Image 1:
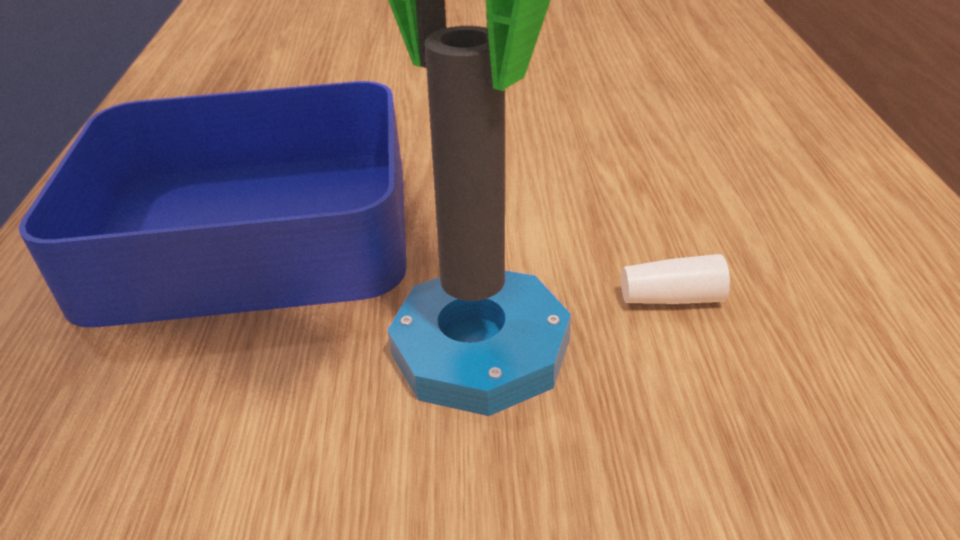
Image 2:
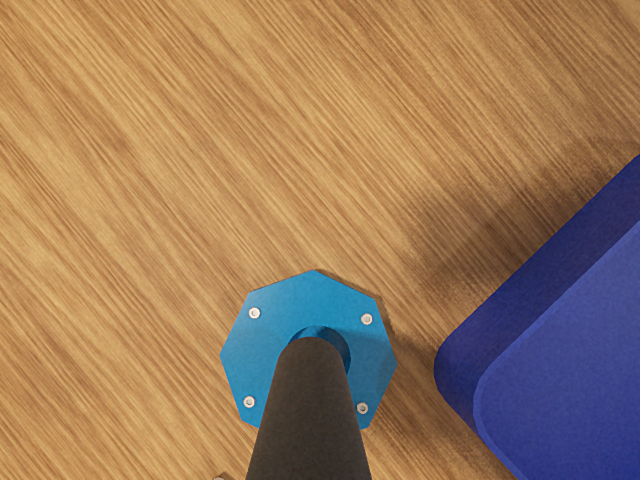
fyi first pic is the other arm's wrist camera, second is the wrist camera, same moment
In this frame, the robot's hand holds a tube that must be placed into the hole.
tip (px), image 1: (472, 280)
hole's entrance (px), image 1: (471, 318)
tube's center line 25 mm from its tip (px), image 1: (470, 227)
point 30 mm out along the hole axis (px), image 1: (467, 261)
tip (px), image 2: (309, 370)
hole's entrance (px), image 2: (317, 358)
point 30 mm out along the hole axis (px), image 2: (319, 379)
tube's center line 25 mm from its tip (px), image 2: (309, 395)
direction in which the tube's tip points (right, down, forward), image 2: [0.01, -0.01, 1.00]
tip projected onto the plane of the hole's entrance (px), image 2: (309, 355)
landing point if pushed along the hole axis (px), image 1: (475, 323)
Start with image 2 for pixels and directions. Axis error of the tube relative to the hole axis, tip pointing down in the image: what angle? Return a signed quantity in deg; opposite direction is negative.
-2
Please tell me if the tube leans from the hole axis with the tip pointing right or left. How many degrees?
0°
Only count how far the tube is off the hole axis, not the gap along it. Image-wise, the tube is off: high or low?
High
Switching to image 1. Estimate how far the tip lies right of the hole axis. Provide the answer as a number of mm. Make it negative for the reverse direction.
1.7
